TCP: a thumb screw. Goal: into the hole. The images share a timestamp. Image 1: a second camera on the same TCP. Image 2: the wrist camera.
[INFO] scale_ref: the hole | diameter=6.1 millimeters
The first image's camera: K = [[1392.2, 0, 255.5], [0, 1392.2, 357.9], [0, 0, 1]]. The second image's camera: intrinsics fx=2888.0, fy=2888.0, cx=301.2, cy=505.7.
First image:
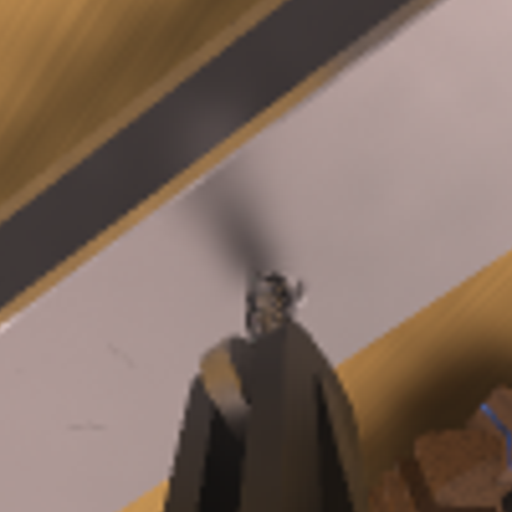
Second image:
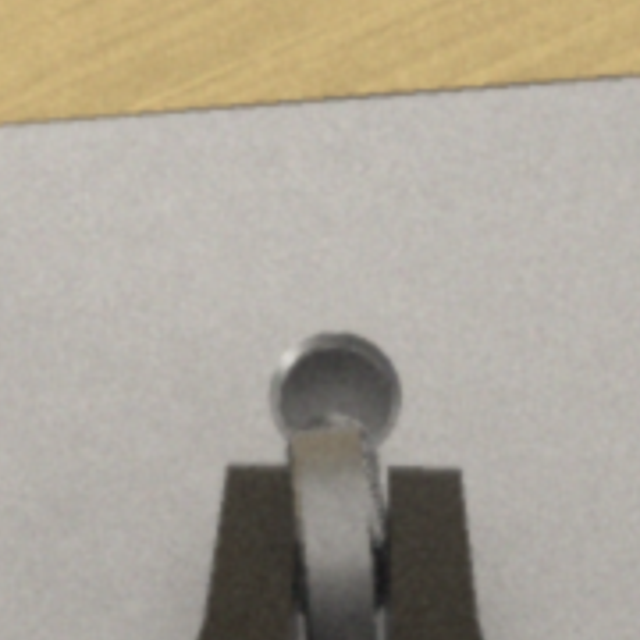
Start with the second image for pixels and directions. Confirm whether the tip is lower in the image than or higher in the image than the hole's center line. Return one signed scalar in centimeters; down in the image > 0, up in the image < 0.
0.33
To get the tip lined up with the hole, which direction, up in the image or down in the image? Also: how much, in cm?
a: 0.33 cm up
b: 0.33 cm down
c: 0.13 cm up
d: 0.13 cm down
a
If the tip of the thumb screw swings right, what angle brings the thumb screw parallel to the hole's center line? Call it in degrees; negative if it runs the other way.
1
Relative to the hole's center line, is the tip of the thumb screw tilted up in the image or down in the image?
Up
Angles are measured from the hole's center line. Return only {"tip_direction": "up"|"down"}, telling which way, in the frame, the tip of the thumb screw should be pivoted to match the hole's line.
{"tip_direction": "down"}
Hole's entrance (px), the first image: (279, 298)
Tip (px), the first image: (268, 290)
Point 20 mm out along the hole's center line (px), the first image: (334, 441)
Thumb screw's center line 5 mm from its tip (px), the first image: (269, 312)
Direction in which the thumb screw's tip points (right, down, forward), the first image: [-0.02, -0.51, 0.86]
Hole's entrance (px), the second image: (335, 397)
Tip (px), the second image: (331, 456)
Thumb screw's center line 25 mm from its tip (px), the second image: (341, 627)
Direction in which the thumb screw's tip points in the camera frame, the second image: [-0.01, -0.32, 0.95]
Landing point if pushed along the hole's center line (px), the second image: (331, 459)
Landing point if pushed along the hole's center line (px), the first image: (265, 283)
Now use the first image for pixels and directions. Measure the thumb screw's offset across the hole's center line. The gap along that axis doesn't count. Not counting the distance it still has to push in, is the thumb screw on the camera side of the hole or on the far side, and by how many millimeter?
On the camera side, 3.2 mm.
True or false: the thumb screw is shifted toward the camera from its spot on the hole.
True
